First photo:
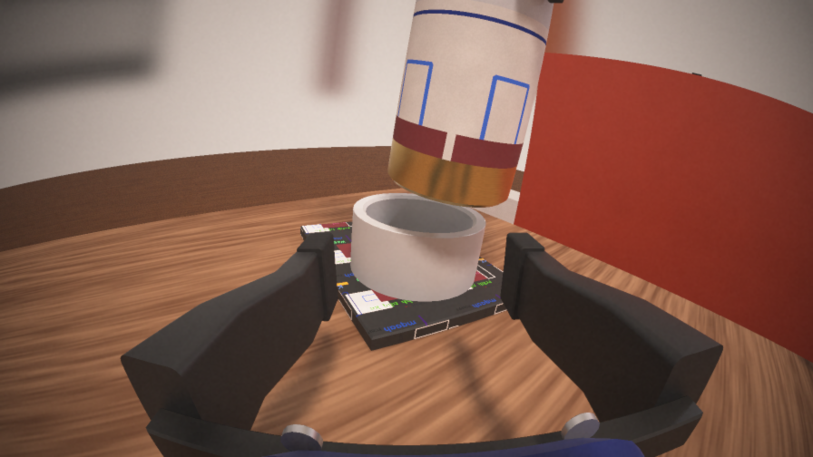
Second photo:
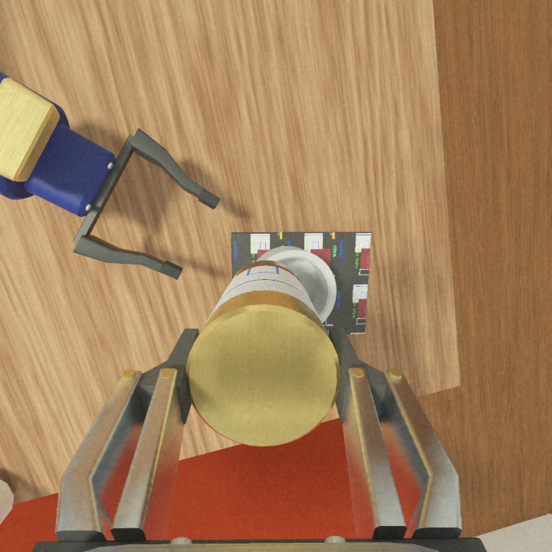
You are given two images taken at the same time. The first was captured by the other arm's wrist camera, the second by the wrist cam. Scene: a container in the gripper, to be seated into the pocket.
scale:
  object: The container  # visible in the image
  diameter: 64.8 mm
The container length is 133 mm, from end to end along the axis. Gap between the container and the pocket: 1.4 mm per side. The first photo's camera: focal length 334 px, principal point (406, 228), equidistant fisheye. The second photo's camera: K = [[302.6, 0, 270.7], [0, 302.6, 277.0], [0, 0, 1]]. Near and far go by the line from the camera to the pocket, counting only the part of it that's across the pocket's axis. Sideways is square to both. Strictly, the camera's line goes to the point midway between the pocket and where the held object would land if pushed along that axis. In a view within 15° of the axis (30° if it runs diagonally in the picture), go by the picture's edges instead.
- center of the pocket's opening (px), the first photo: (420, 211)
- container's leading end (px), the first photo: (448, 183)
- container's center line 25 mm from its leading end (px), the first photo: (457, 137)
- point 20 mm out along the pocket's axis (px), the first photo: (424, 180)
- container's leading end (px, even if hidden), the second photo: (266, 297)
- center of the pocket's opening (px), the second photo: (293, 294)
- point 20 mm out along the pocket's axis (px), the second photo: (298, 299)
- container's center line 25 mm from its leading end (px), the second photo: (265, 306)
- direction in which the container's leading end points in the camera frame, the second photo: [-0.01, -0.19, 0.98]
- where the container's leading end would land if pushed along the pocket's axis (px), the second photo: (263, 290)
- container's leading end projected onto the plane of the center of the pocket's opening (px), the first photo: (441, 228)
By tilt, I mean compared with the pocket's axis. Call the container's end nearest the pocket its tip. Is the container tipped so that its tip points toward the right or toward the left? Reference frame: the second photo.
Its tip points toward the right.
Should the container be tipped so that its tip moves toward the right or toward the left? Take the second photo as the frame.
Its tip should move toward the left.
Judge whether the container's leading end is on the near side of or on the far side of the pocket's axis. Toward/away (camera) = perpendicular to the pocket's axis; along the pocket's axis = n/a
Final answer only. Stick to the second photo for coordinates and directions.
near side
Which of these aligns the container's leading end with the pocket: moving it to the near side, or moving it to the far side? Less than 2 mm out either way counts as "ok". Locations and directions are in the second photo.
far side
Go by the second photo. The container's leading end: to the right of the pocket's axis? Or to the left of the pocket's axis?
left
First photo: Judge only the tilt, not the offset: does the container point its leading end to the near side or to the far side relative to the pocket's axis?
far side
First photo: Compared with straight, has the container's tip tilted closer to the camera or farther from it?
Farther from the camera.
